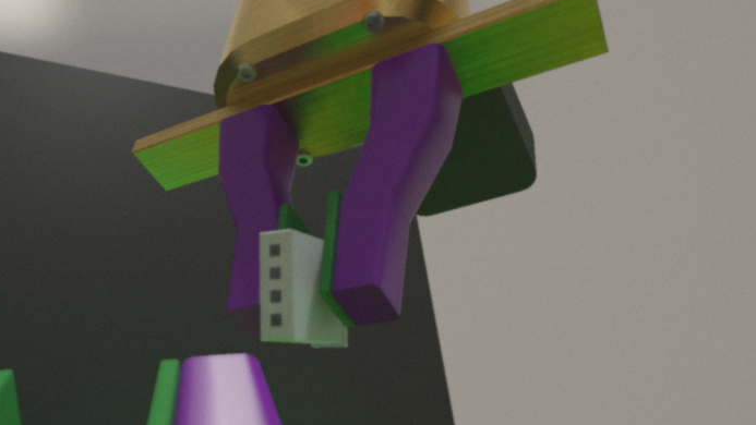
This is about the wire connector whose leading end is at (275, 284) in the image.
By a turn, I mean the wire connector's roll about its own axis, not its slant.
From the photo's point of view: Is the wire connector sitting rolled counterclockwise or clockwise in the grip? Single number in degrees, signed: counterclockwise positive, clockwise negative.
-6

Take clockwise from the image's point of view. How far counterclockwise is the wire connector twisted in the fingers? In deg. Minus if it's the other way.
-6

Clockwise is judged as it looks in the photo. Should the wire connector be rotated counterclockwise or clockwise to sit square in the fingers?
Counterclockwise

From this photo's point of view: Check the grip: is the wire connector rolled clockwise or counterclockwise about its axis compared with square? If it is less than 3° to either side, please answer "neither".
Clockwise
